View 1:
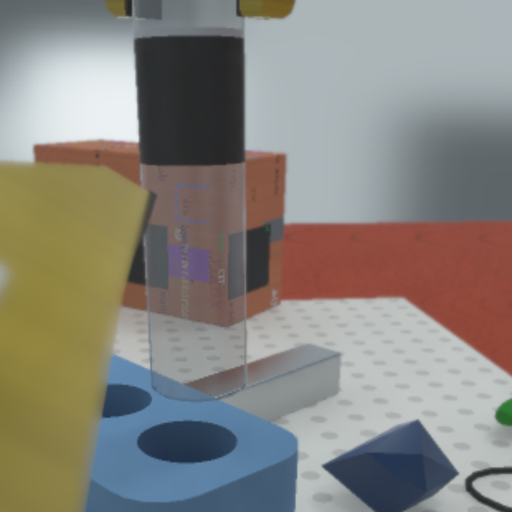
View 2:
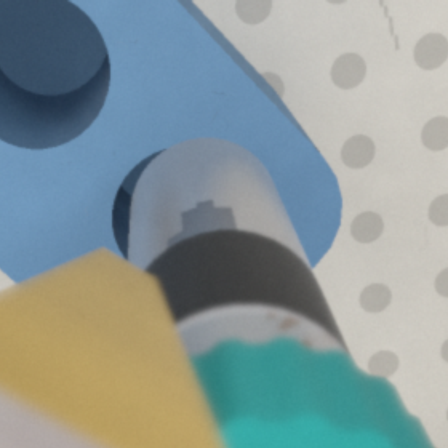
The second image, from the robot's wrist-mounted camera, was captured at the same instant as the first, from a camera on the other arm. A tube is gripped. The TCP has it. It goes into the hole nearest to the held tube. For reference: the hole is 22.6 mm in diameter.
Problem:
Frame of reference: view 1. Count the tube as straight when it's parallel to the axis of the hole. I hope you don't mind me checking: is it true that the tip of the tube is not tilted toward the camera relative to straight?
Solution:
No
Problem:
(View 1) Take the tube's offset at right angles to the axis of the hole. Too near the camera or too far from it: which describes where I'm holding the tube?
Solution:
Too far from it.
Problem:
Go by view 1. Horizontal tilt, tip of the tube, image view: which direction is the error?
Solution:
Right
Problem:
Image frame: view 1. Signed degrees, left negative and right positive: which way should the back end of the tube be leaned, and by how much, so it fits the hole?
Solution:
+2°
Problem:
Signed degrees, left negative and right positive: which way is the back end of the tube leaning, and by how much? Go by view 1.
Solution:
-2°
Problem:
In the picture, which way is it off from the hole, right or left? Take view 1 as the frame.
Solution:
right
